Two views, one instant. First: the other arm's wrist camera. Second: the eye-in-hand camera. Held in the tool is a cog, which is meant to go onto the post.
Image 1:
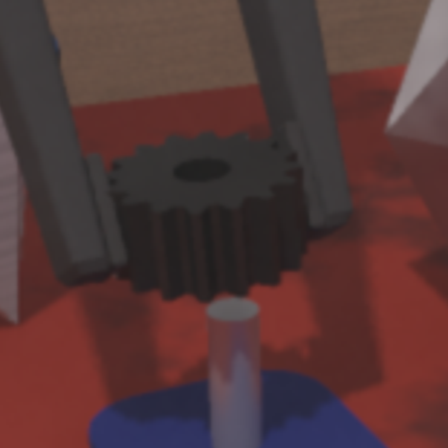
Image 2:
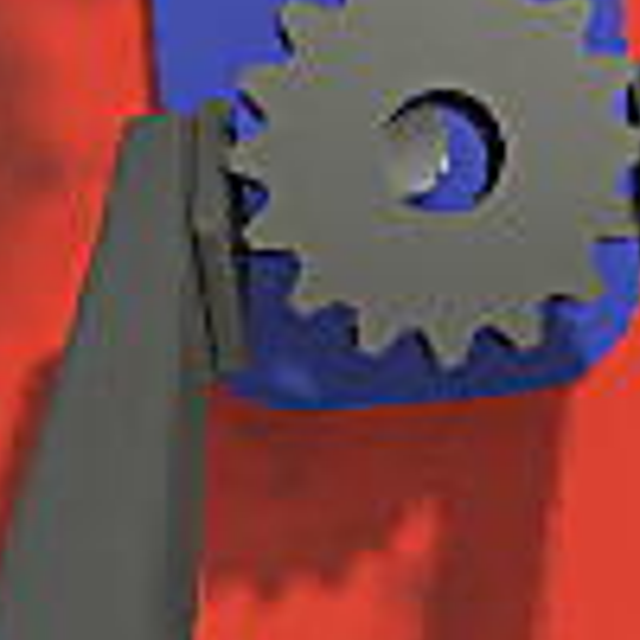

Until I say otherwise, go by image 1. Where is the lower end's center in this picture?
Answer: [210, 256]
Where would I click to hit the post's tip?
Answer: [232, 309]
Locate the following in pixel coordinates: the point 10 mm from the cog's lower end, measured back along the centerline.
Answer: [203, 189]
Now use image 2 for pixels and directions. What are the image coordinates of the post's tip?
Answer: [397, 141]
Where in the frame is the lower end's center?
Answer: [430, 163]
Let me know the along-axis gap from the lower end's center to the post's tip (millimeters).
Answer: 7.5 mm
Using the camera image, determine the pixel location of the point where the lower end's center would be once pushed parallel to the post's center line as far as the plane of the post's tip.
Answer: [431, 166]
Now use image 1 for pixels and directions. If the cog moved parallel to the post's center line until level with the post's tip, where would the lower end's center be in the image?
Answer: [212, 306]
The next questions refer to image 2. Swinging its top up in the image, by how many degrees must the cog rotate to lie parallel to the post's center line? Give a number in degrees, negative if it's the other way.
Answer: -1.6
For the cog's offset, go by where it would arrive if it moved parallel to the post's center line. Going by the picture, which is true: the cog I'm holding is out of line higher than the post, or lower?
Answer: lower
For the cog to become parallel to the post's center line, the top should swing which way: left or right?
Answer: left
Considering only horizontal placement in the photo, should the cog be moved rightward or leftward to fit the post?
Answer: It should be moved leftward.
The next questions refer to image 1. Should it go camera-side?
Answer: Yes.
